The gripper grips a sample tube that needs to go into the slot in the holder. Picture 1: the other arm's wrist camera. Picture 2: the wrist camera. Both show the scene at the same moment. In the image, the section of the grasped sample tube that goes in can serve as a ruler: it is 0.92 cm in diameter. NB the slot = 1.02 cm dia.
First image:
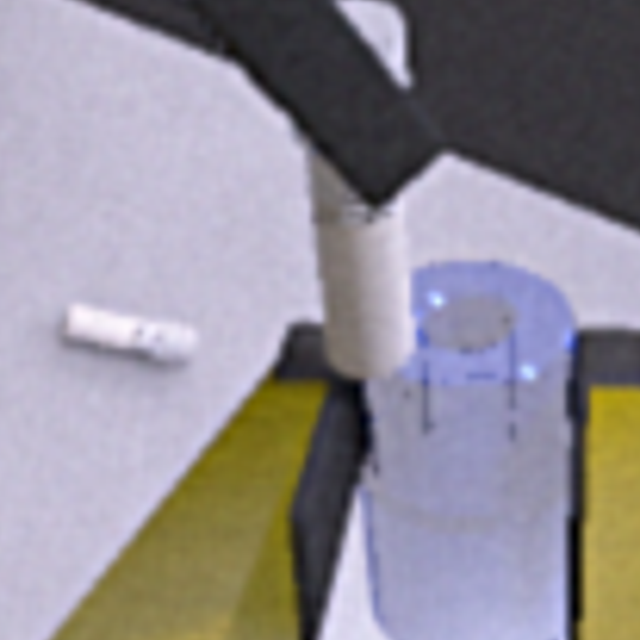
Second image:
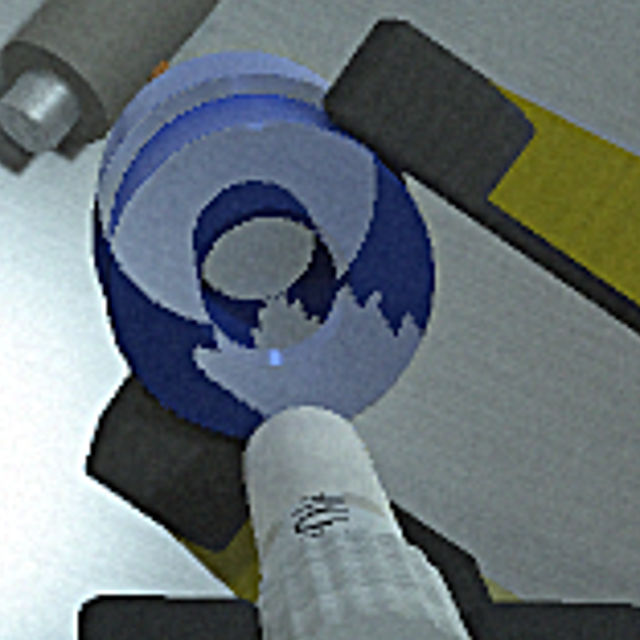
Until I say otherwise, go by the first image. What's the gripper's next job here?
Move the sample tube 10.4 mm to the right and 7.8 mm away from the viewer. Then slide it straight in.
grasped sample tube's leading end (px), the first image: (370, 353)
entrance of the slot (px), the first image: (465, 318)
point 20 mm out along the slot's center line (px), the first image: (456, 163)
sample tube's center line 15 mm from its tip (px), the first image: (359, 233)
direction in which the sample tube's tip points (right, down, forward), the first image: [0.03, 0.87, 0.49]
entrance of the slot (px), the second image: (269, 287)
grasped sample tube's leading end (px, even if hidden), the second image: (303, 461)
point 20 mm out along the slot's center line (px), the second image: (295, 362)
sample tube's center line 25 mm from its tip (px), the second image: (346, 603)
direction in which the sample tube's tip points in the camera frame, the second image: [0.03, -0.28, 0.96]
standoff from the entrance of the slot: 2.2 mm
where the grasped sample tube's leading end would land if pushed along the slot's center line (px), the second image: (300, 451)
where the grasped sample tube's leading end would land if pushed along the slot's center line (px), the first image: (372, 369)
